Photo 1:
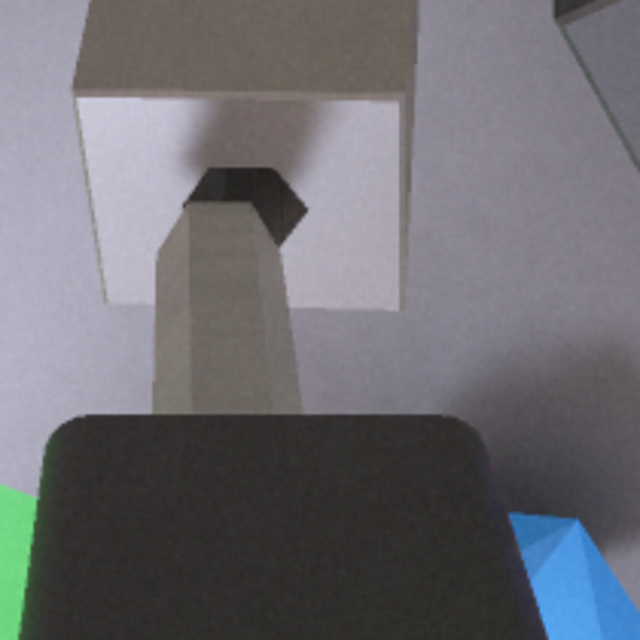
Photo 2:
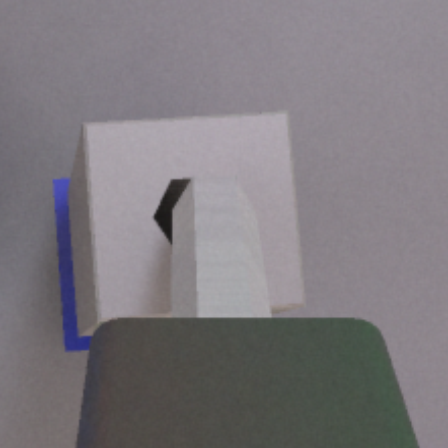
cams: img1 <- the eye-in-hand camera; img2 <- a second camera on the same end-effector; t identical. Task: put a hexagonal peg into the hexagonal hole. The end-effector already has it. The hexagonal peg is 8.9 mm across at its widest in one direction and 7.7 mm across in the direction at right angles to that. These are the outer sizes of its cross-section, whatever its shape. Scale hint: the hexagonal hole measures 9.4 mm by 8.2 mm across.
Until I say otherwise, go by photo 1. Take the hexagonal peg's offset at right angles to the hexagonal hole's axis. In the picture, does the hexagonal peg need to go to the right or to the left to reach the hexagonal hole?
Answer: It needs to go to the right.
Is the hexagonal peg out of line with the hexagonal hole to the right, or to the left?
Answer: left
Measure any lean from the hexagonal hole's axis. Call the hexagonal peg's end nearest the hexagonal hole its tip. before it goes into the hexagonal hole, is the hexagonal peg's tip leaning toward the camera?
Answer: no
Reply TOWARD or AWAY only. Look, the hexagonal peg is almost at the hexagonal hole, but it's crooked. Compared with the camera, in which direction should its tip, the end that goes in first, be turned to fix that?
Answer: TOWARD
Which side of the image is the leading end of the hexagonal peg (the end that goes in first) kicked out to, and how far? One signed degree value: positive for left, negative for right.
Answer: 4°
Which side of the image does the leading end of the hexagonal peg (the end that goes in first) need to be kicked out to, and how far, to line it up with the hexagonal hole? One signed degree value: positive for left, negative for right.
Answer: -4°
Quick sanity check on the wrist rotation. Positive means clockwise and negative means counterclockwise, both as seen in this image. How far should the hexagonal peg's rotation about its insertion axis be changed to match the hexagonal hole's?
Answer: -3°
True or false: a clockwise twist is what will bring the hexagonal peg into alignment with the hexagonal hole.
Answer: False
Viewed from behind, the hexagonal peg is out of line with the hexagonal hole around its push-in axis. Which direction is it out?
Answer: Clockwise
